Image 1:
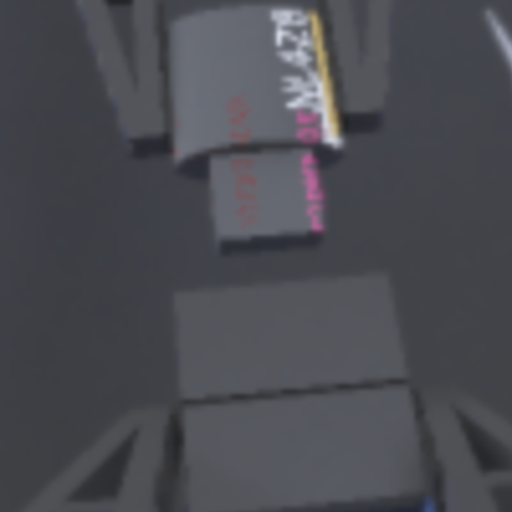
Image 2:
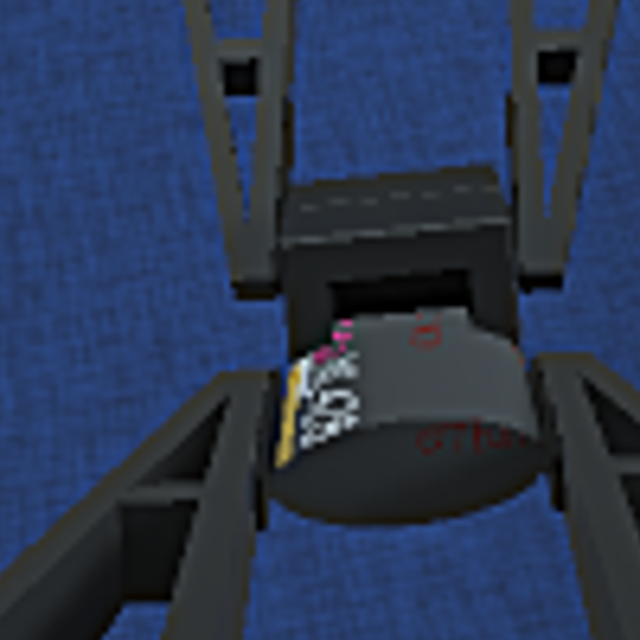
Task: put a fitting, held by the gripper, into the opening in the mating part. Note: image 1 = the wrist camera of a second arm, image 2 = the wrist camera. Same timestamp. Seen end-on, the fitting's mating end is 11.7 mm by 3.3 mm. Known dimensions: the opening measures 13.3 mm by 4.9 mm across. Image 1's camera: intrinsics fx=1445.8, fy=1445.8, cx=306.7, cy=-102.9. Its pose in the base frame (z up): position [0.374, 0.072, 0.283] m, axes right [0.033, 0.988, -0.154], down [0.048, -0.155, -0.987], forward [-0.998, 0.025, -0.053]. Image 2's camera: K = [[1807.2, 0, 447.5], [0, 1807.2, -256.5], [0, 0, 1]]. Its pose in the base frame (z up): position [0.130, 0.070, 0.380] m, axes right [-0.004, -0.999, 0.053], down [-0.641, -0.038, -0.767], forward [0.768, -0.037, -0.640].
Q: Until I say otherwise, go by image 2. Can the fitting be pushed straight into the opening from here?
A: Yes. It's lined up and straight, so push it straight in.

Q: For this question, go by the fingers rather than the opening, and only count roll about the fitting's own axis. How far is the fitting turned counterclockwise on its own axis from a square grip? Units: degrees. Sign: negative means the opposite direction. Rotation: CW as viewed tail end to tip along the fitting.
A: +3.0
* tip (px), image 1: [270, 243]
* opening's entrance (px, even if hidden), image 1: [279, 314]
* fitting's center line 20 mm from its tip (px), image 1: [252, 99]
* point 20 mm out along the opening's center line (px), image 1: [260, 159]
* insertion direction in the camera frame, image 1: [0.12, 0.68, -0.73]
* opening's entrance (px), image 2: [401, 301]
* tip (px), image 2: [402, 330]
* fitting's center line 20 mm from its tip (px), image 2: [406, 412]
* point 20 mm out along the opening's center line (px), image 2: [404, 374]
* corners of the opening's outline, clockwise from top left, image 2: [327, 282], [470, 267], [475, 319], [332, 335]
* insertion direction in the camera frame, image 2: [-0.04, 0.01, 1.00]
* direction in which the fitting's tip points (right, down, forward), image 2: [-0.04, 0.01, 1.00]
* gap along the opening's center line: 8.8 mm
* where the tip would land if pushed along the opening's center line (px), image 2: [401, 301]
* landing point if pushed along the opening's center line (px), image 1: [279, 314]
